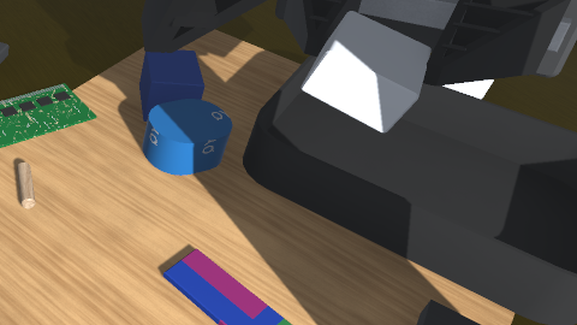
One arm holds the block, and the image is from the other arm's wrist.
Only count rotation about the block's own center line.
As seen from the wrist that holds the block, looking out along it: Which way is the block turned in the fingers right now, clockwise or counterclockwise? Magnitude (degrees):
19 degrees counterclockwise
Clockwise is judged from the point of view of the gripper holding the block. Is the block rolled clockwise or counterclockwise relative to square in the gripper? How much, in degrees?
19 degrees counterclockwise
